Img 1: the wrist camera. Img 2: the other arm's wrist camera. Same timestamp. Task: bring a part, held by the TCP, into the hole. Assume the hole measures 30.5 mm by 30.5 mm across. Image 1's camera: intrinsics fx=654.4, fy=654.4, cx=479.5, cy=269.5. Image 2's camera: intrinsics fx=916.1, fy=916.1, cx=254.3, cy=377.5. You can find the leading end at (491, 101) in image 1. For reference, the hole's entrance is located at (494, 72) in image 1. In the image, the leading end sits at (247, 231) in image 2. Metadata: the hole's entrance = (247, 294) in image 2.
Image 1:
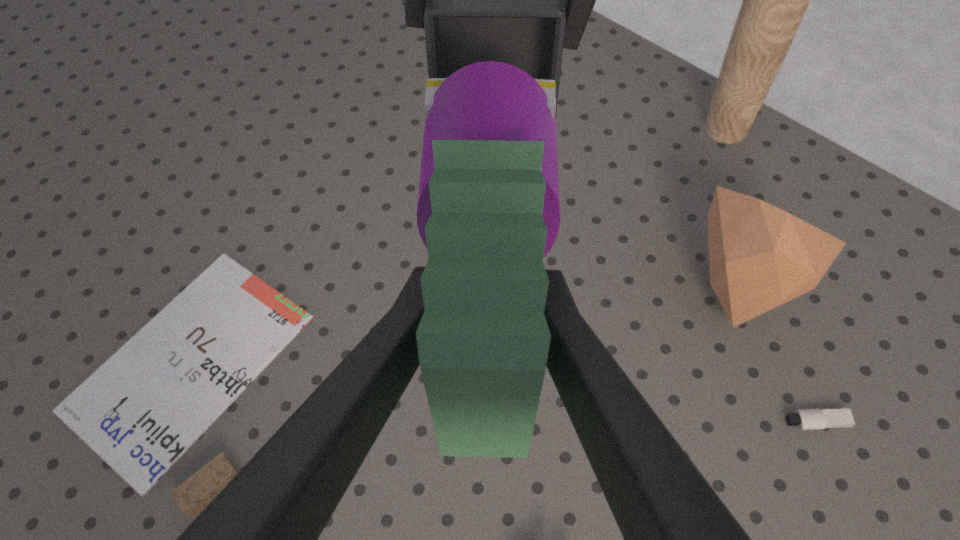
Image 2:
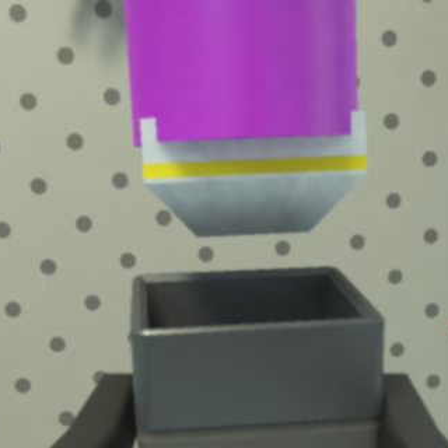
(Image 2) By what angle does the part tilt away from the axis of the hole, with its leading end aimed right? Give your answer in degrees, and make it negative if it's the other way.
1
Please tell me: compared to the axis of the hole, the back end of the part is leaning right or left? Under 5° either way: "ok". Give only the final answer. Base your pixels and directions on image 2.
ok
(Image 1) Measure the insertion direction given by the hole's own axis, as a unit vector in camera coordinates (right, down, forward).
[0.04, -0.80, 0.60]
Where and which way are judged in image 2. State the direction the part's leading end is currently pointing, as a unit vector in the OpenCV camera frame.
[0.04, 0.97, 0.22]
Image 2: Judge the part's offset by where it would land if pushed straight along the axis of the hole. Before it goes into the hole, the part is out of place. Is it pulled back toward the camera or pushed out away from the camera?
Pushed out
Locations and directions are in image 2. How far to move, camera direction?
2.2 mm toward the camera.
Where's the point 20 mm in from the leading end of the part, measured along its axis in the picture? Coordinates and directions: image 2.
(242, 93)
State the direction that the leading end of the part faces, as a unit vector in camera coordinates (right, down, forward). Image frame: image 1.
[0.03, -0.86, 0.51]
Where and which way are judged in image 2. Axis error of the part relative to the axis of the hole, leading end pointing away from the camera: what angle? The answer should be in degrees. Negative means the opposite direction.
-6
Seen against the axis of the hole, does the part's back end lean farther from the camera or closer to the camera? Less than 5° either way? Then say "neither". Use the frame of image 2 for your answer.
Farther
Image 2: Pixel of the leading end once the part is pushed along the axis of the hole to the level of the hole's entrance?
(249, 290)
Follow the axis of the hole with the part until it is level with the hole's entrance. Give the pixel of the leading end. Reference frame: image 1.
(491, 78)
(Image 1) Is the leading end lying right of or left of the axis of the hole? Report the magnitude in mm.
0.5 mm left
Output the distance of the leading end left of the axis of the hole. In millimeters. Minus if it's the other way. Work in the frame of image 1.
0.5
